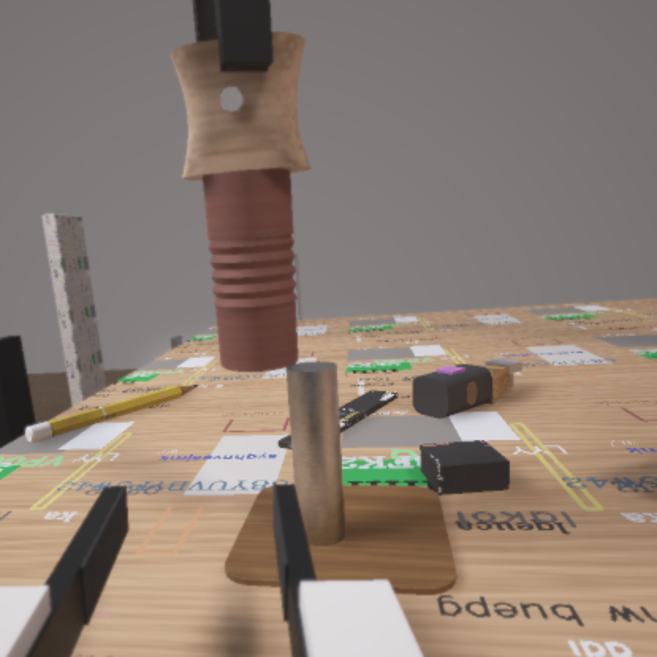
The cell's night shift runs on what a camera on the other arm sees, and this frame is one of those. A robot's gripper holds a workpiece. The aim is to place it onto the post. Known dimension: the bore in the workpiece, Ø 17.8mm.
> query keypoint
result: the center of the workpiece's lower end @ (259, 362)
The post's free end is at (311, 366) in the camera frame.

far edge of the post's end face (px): (309, 361)
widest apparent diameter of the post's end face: 51 px
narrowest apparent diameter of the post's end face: 10 px
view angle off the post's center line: 78°
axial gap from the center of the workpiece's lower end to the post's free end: 2.7 mm
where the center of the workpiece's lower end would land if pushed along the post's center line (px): (260, 370)
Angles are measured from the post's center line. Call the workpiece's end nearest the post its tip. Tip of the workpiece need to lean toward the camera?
Yes
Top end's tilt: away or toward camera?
toward
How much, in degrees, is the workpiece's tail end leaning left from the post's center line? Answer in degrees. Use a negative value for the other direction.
-1
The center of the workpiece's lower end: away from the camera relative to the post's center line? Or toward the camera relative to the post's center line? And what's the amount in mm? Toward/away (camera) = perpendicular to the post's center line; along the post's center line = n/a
Hard to tell from this view: probably between 9.0 mm toward and 2.0 mm away. A closer look or another angle would help.
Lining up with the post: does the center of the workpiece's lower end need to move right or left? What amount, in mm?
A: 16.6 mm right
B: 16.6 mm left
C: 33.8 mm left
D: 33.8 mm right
A
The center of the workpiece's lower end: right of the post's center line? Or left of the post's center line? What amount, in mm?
16.6 mm left
